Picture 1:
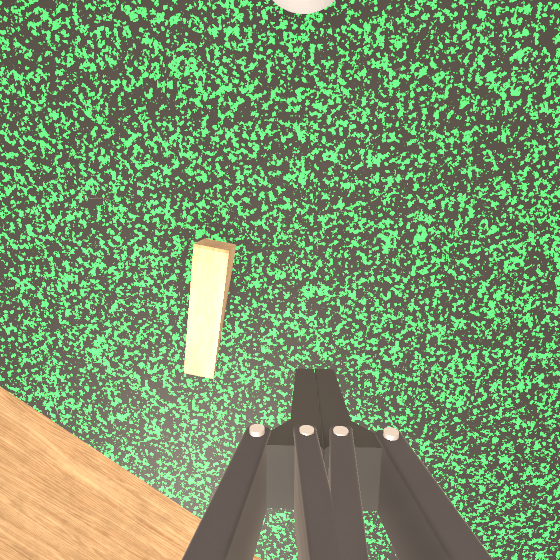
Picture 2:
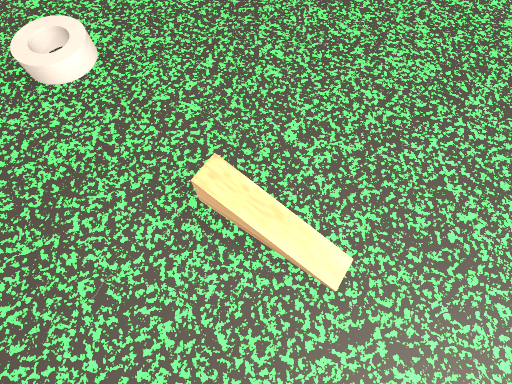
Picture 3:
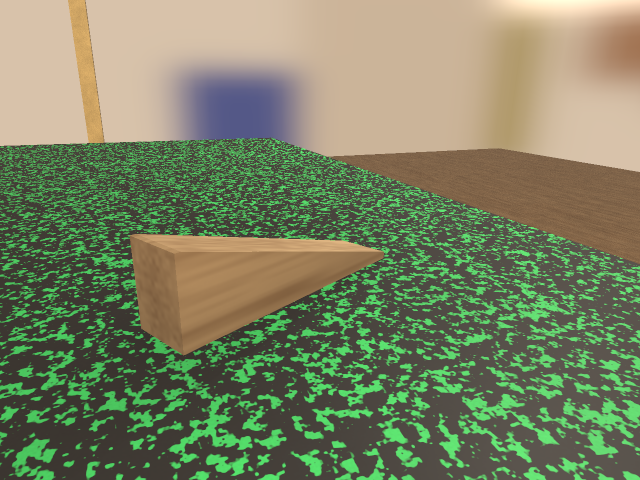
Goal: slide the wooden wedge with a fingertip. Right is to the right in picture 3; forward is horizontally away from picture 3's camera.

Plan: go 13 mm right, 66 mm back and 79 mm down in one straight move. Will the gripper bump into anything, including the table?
No
